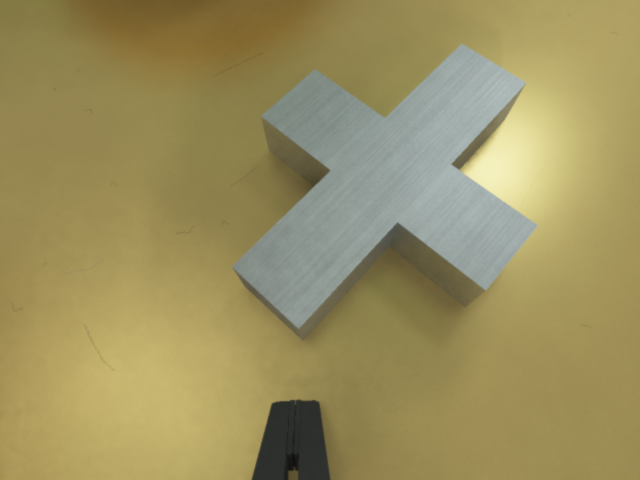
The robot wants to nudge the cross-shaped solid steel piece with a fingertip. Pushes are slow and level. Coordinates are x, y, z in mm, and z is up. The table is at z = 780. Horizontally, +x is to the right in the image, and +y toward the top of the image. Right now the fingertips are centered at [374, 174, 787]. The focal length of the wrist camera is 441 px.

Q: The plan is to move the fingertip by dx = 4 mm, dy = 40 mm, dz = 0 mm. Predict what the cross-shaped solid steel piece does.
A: It slides, and turns clockwise by about 10° (seen from above).

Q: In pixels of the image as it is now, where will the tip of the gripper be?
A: [309, 275]

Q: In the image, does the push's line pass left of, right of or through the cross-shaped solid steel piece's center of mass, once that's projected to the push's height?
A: Left of it
